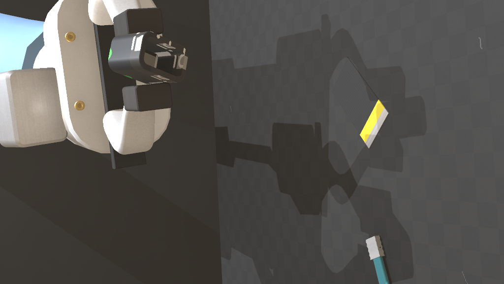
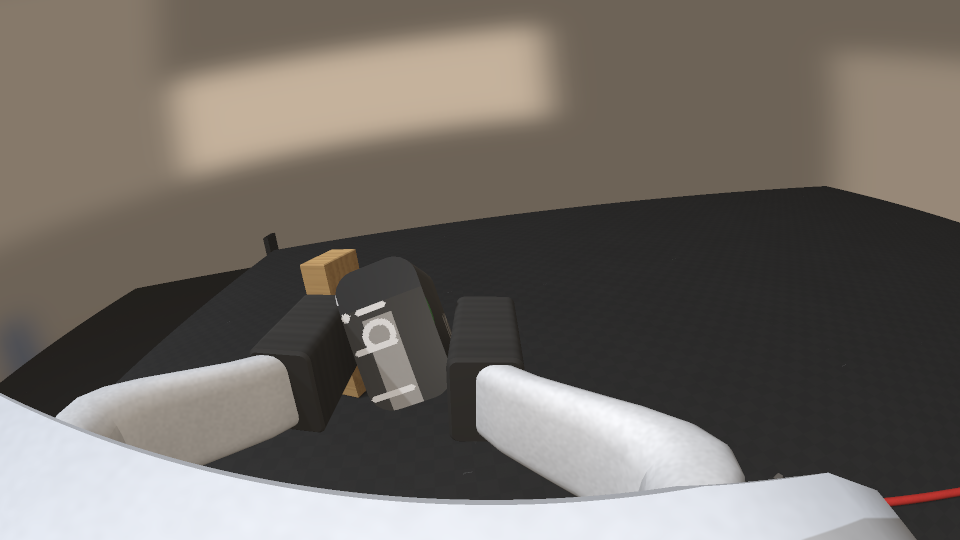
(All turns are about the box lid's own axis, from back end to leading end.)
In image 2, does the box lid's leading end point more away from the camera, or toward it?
away
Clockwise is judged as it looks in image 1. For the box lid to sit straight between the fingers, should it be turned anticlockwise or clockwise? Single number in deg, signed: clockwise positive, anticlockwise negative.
-20.8
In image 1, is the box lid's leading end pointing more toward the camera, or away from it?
toward
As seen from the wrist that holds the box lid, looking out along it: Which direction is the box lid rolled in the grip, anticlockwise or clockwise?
anticlockwise
